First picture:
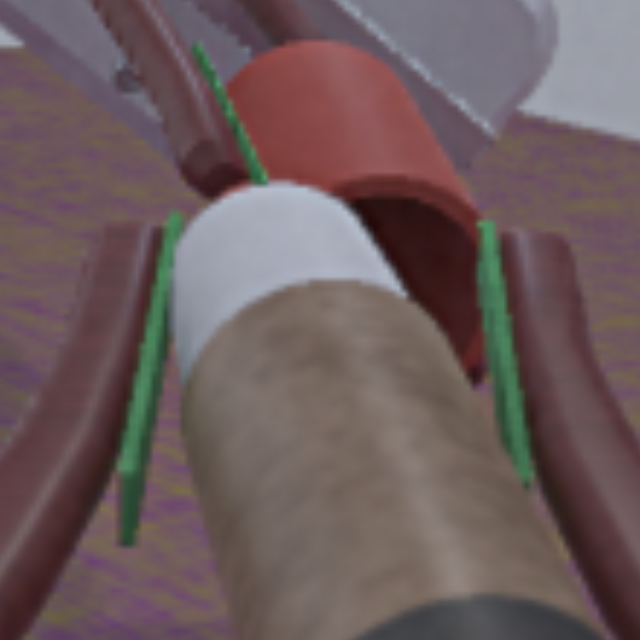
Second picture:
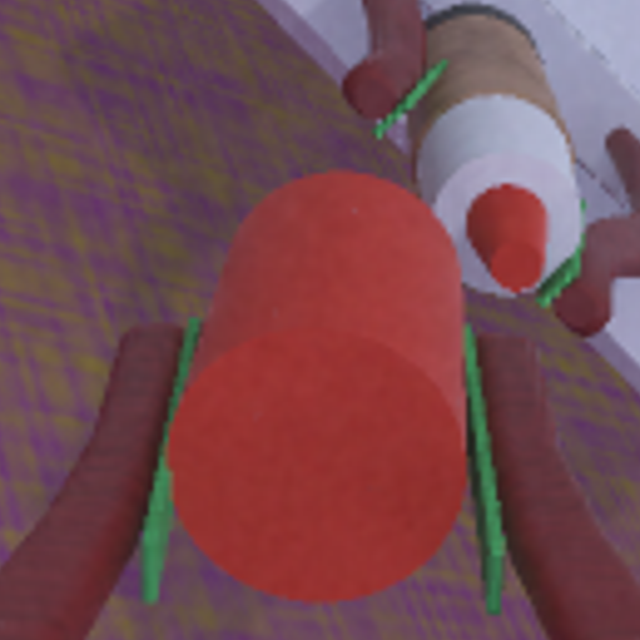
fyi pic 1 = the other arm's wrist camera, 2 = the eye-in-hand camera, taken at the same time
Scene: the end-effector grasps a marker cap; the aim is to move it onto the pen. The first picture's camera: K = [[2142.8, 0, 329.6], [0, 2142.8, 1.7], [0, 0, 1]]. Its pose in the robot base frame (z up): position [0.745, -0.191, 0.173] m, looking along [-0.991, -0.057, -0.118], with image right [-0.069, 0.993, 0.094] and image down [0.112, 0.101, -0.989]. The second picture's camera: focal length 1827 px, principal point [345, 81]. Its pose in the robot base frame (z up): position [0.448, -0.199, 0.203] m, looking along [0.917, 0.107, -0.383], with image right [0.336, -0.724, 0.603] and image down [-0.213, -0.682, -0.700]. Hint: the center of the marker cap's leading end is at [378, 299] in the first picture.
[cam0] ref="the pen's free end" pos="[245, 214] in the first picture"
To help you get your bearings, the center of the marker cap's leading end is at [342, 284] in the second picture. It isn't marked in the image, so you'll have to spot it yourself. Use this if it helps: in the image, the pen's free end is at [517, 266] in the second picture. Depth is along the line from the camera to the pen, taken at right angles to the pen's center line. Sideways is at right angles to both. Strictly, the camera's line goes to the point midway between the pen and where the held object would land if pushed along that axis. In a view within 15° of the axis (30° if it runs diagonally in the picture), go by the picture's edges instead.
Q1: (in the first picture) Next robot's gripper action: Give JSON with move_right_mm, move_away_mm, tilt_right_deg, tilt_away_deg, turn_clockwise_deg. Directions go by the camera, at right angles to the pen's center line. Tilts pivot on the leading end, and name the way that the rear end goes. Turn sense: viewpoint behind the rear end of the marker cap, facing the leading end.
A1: {"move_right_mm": -6.4, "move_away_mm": -13.8, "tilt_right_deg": -1, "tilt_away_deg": -2, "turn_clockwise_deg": 0}
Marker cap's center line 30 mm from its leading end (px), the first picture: [317, 159]
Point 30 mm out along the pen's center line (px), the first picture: [188, 69]
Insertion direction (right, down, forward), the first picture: [0.20, 0.31, -0.93]
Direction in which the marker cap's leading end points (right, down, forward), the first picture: [0.16, 0.29, -0.94]
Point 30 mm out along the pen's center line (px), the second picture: [553, 419]
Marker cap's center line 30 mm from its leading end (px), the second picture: [319, 445]
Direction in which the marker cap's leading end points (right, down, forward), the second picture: [0.05, -0.26, 0.96]
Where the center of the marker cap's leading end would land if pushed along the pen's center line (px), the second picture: [343, 260]
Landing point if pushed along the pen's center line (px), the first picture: [394, 332]
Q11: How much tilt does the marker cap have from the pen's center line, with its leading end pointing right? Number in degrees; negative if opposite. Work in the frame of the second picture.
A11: 3
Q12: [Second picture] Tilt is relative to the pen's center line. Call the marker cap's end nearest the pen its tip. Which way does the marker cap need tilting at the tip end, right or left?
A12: Left
